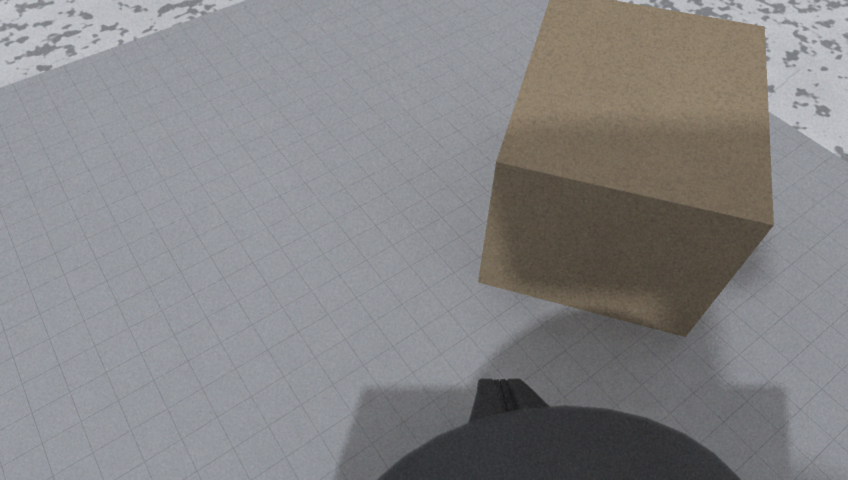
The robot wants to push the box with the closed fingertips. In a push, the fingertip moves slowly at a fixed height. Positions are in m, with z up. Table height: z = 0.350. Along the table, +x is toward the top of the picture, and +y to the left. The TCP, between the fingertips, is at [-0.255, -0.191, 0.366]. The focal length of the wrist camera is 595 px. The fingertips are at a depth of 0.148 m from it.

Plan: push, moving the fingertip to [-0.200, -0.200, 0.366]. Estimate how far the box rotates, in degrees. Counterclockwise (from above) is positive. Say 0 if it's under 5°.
-12
